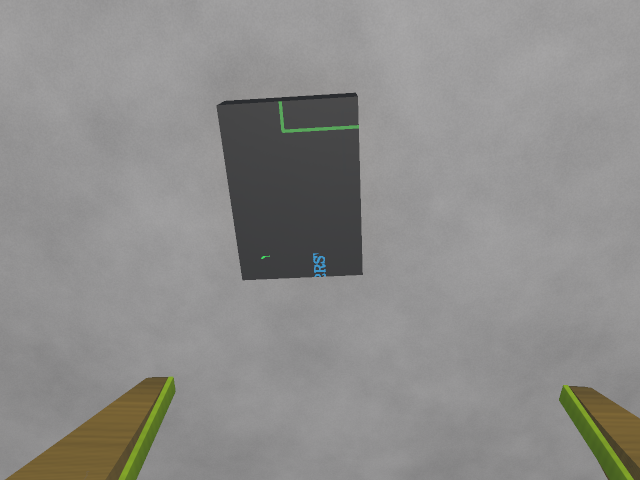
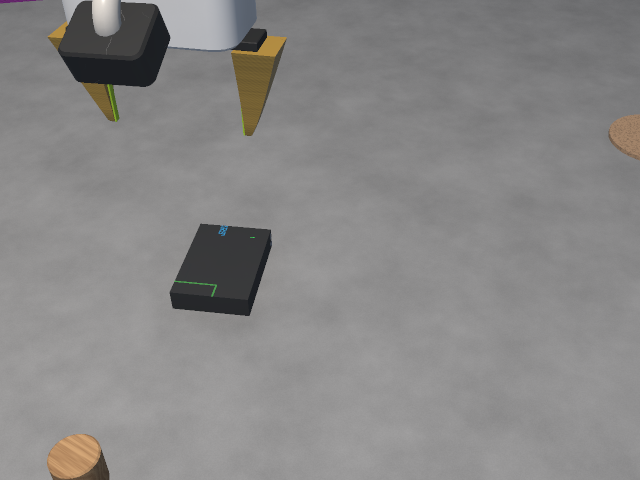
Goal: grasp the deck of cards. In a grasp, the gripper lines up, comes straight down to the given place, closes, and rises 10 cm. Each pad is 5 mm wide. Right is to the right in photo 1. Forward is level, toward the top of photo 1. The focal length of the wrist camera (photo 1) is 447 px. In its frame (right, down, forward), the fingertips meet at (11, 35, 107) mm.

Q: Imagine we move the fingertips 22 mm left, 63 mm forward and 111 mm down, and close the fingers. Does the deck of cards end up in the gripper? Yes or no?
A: No

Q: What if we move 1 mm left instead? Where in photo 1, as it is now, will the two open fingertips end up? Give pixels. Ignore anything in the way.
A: (172, 383) and (557, 392)

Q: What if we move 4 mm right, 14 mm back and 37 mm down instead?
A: (230, 339) and (510, 345)

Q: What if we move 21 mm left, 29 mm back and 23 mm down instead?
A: (143, 404) and (437, 410)
